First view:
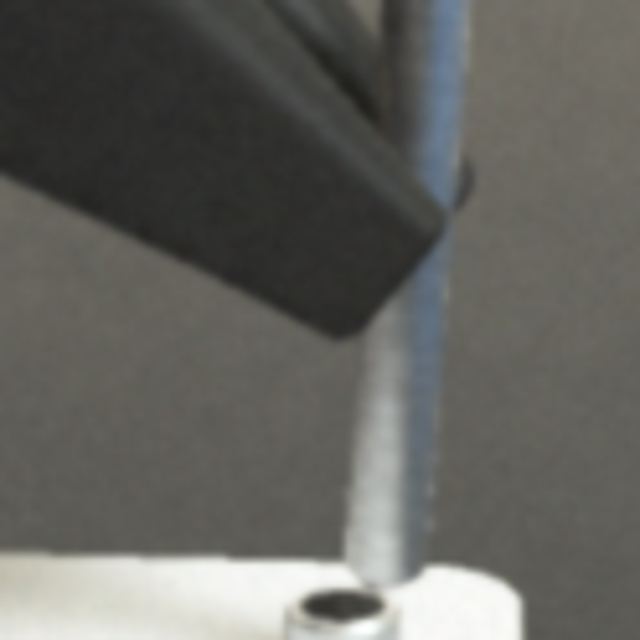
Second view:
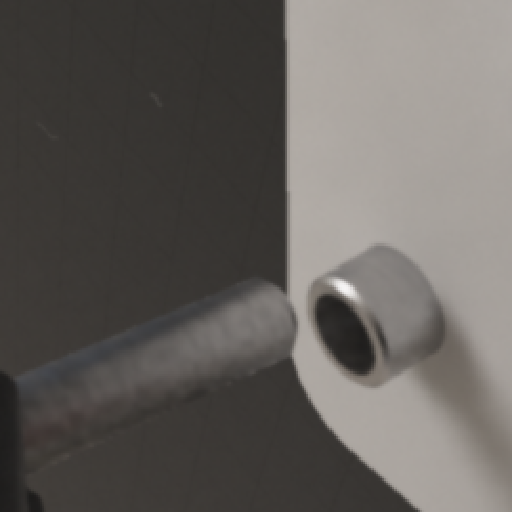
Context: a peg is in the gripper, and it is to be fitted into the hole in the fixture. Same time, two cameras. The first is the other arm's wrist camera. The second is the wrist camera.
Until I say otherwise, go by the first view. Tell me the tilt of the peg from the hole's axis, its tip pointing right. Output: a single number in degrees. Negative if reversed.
-4
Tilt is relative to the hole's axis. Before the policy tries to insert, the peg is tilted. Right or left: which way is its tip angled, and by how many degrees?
Left, 4 degrees
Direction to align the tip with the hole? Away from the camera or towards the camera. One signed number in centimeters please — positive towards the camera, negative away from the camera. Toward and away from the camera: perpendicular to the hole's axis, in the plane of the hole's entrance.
-0.20
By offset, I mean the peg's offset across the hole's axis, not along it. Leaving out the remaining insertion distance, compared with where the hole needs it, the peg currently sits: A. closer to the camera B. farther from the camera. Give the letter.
A
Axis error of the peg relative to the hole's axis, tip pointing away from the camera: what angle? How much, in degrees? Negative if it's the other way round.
5
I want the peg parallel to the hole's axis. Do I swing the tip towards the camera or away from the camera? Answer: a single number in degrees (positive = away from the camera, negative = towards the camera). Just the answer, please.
-5
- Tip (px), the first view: [384, 578]
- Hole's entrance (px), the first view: [342, 605]
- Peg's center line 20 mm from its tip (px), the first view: [401, 341]
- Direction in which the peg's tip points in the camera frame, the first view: [-0.06, 0.87, 0.49]
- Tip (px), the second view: [280, 313]
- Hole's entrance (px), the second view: [344, 335]
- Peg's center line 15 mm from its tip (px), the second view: [103, 390]
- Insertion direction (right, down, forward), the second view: [0.78, -0.46, 0.43]
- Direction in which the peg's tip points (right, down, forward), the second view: [0.82, -0.36, 0.44]
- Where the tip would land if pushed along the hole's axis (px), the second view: [314, 293]
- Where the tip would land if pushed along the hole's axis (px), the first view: [384, 616]
